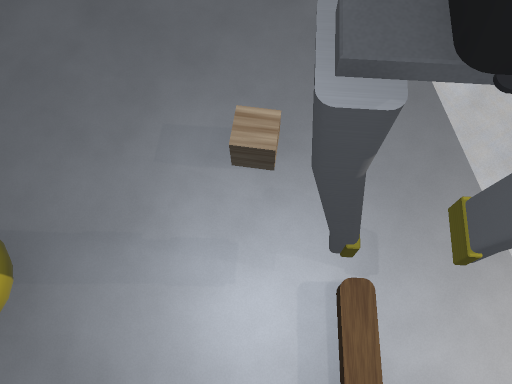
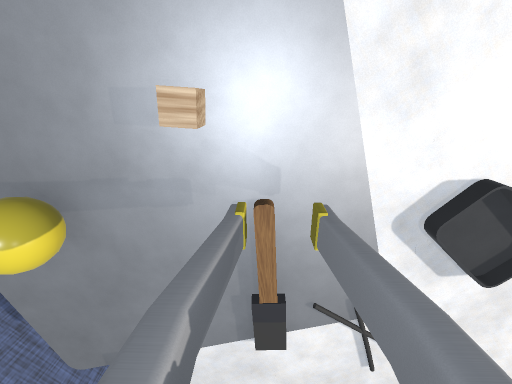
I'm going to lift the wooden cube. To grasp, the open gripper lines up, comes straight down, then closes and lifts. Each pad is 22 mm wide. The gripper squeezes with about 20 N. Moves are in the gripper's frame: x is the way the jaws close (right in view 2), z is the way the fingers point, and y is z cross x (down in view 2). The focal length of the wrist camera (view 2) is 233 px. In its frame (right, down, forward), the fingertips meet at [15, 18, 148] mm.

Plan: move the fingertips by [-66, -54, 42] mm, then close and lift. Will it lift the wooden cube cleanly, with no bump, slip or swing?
Yes
